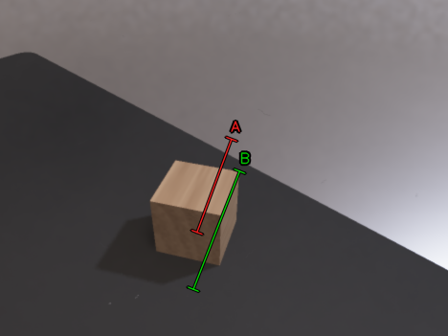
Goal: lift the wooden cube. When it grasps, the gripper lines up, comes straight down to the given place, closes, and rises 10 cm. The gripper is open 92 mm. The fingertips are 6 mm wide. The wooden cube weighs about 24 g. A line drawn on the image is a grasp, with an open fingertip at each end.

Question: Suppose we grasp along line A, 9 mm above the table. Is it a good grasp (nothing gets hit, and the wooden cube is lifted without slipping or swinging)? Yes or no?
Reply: No
